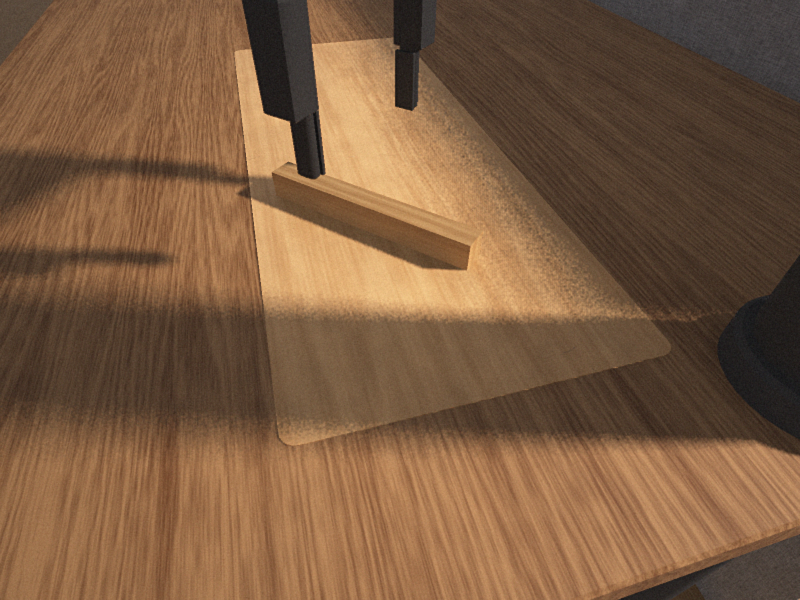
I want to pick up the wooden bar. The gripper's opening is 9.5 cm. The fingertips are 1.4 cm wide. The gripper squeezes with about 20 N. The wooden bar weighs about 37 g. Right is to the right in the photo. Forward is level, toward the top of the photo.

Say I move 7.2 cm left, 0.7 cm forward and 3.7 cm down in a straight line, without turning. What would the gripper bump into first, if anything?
Nothing
